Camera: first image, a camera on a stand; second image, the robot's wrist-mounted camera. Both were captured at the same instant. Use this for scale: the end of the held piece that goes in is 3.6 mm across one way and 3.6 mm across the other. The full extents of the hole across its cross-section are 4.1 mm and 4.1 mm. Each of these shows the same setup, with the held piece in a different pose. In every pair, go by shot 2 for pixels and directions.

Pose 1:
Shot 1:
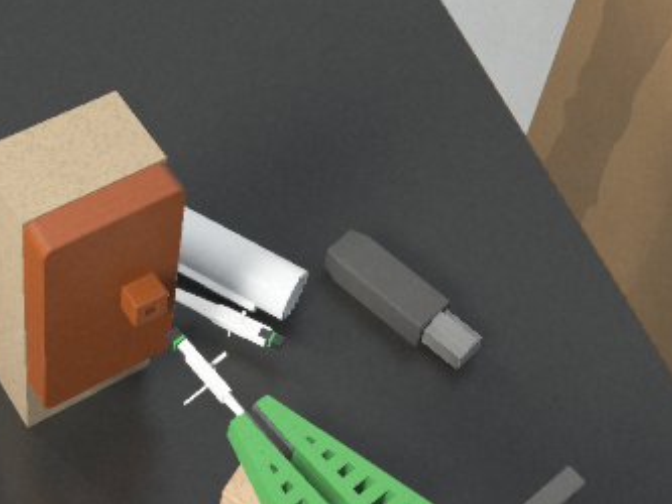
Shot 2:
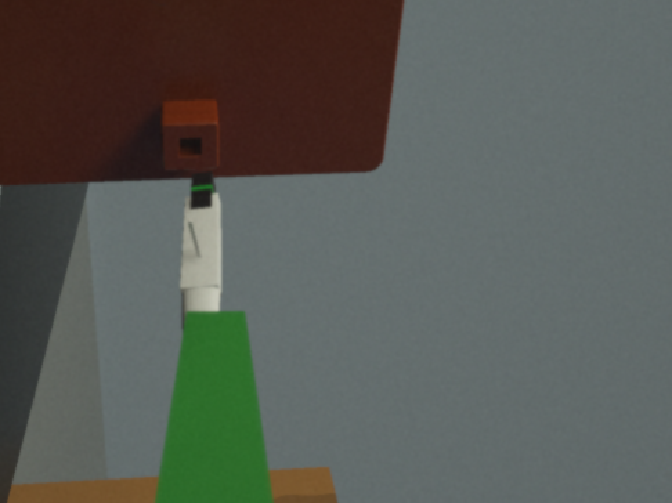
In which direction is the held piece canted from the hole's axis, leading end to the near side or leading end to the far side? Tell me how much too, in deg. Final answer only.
7° to the near side

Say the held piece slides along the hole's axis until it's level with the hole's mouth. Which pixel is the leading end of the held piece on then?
(201, 147)

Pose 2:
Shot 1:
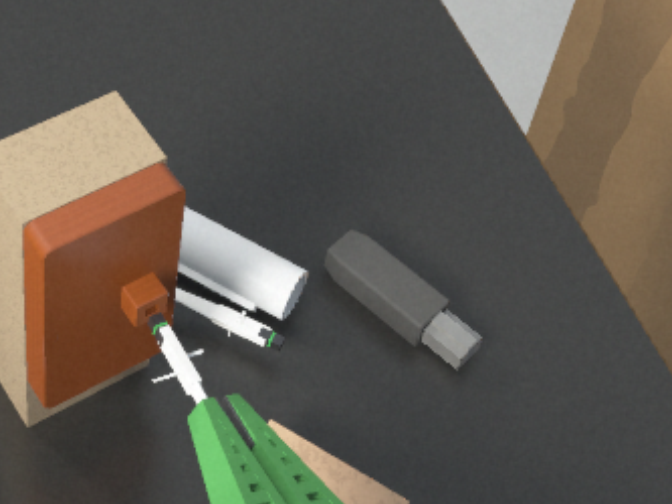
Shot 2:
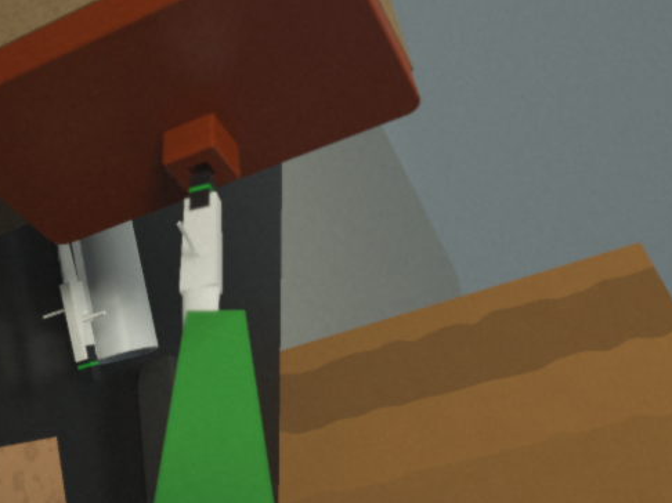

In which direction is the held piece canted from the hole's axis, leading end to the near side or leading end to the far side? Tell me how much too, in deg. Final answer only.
4° to the far side

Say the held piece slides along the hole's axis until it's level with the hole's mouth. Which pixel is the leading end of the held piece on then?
(203, 166)
